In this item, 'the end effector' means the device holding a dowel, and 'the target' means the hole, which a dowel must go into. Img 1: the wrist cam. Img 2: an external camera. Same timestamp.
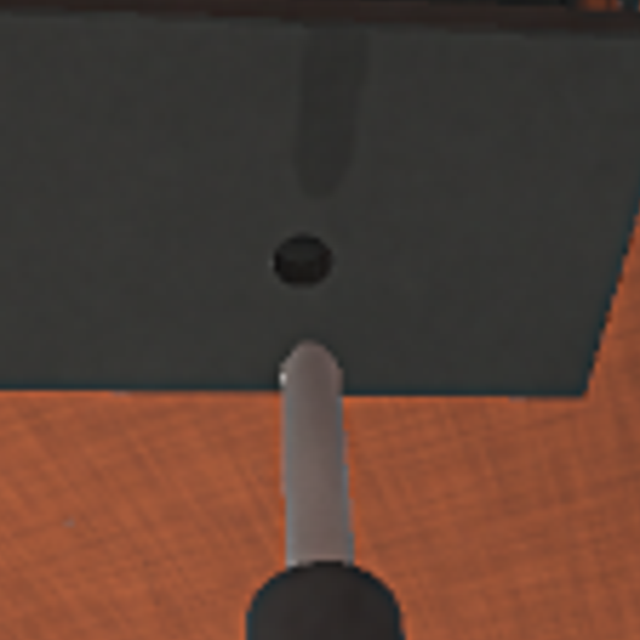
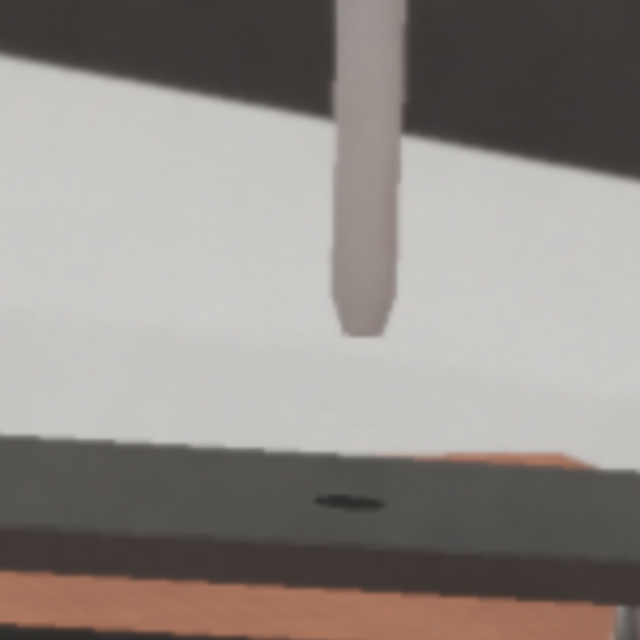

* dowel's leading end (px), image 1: [309, 358]
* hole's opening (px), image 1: [302, 261]
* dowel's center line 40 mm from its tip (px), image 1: [324, 628]
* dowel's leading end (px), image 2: [362, 335]
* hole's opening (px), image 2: [350, 502]
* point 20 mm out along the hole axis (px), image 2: [367, 255]
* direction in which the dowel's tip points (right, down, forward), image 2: [-0.03, 1.00, 0.06]
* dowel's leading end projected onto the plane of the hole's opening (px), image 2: [351, 502]
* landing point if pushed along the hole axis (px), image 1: [303, 262]
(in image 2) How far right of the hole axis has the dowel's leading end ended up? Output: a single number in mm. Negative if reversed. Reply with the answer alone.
0.0
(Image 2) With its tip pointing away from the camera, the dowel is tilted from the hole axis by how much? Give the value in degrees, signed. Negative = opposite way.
-13
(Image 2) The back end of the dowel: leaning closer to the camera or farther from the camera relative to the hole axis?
farther
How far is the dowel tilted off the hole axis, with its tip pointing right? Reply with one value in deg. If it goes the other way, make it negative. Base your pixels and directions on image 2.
2
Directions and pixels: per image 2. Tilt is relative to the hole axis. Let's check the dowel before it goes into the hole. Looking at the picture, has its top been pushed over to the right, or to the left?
Left
